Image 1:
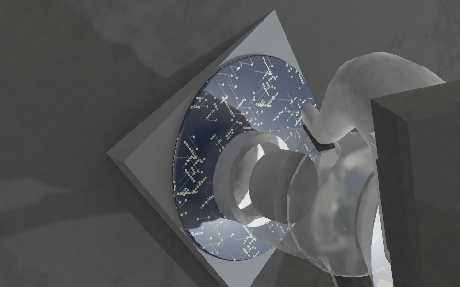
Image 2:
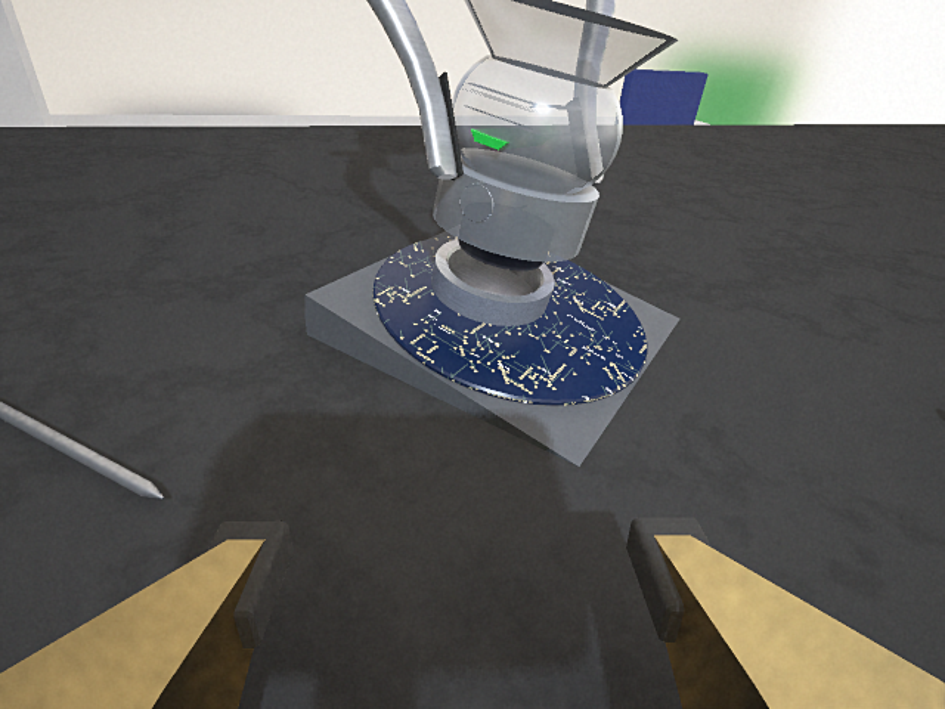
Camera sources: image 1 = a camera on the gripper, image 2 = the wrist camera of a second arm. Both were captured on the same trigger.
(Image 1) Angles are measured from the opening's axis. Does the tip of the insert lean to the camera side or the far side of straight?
It leans to the far side, by 6°.

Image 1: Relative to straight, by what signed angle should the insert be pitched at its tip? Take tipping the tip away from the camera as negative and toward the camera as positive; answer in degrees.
+6°
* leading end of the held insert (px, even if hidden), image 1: x=274, y=183
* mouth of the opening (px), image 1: x=262, y=180
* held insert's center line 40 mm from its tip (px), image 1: x=356, y=204
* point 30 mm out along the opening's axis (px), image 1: x=322, y=197
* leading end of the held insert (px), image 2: x=500, y=251
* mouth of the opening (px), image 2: x=495, y=267
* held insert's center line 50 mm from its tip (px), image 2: x=547, y=79
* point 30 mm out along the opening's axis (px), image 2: x=519, y=178
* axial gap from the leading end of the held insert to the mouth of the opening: 6 mm
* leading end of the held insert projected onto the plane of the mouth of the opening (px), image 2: x=496, y=268
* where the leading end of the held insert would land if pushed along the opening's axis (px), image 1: x=263, y=180

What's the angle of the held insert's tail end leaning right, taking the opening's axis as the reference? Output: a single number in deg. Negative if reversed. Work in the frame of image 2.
0

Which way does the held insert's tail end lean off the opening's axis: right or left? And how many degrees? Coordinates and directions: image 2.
0 degrees
